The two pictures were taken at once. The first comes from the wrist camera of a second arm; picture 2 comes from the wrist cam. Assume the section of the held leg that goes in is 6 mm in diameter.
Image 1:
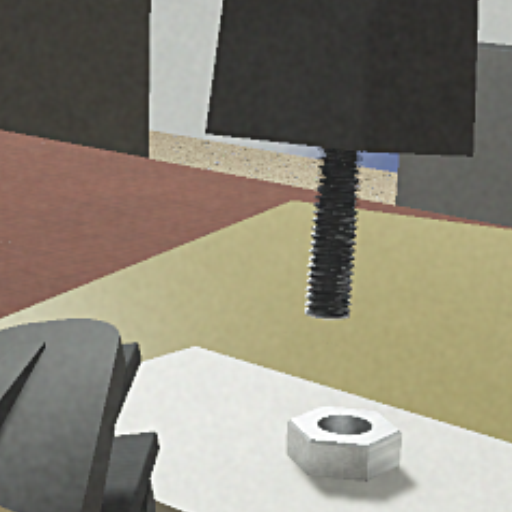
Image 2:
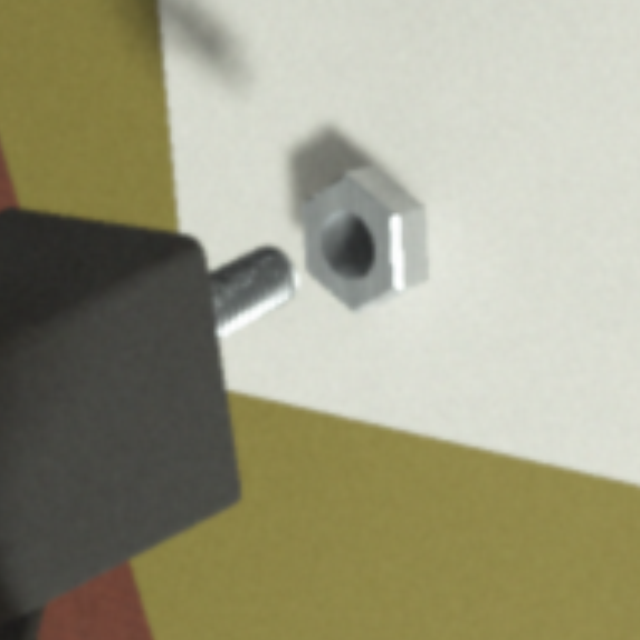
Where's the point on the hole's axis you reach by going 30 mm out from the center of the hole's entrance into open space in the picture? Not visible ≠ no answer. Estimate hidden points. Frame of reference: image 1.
[360, 194]
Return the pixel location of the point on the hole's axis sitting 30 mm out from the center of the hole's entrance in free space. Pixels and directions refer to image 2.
[129, 318]
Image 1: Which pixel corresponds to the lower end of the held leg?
[327, 315]
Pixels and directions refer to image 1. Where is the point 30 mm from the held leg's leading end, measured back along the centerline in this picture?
[347, 73]
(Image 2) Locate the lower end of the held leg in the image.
[275, 273]
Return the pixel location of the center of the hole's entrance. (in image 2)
[347, 245]
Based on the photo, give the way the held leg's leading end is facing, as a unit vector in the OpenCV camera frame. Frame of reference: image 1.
[-0.09, 0.97, 0.21]
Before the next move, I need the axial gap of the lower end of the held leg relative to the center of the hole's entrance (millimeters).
14.1 mm
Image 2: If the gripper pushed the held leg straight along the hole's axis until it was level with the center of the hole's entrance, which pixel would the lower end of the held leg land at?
[372, 241]
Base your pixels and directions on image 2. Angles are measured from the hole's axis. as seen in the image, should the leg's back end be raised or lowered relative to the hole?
it should be raised.
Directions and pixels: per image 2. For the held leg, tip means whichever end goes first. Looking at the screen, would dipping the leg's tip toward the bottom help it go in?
Yes
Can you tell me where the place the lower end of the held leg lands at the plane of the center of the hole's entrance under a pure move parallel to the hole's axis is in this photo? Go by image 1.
[320, 419]
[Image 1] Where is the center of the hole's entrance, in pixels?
[344, 424]
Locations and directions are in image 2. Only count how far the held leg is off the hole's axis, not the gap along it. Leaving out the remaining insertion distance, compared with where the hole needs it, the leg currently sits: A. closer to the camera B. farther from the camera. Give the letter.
A
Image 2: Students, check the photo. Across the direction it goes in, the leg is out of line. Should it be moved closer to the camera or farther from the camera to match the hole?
Farther
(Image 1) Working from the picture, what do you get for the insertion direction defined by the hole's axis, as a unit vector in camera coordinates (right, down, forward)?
[-0.07, 0.95, 0.31]
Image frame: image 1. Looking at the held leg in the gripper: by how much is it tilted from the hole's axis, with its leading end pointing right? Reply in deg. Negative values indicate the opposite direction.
-1.1
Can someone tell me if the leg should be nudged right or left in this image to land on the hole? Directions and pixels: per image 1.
It should be nudged right.
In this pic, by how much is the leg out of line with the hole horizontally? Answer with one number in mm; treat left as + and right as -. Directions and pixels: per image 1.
+3.2 mm
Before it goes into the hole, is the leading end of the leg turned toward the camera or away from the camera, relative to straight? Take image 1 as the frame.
toward
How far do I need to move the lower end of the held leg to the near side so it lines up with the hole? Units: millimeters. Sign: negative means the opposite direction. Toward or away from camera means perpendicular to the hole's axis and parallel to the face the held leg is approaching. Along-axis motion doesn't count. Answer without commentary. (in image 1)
1.2
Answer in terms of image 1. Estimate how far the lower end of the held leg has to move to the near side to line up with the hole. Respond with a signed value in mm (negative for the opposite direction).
1.2
